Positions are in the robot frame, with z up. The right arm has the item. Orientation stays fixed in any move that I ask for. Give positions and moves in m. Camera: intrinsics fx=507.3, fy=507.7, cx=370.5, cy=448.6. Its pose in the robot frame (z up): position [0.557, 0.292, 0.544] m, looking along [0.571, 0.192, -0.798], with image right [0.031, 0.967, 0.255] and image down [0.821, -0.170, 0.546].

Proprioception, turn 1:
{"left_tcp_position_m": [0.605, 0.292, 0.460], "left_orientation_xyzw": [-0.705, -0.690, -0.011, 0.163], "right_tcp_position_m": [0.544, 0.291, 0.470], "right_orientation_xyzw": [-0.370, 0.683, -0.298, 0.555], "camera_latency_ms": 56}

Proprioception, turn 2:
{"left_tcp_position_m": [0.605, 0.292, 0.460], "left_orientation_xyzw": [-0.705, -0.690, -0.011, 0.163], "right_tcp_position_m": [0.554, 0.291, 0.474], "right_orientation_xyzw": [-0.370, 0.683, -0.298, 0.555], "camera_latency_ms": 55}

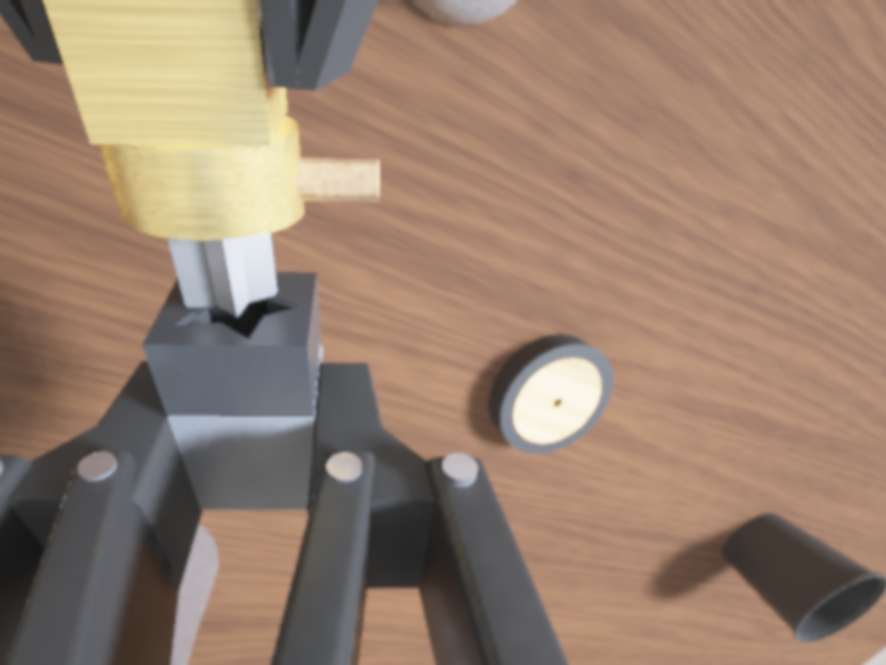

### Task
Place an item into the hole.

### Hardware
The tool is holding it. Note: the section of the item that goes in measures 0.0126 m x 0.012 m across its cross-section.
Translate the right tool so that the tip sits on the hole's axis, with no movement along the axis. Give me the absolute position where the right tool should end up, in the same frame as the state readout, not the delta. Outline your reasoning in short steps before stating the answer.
Now at [0.554, 0.291, 0.474]
Move by [0.000, 0.001, 0.000]
x: 0.554 + 0.000 = 0.554
y: 0.291 + 0.001 = 0.292
z: 0.474 + 0.000 = 0.474
Answer: [0.554, 0.292, 0.474]
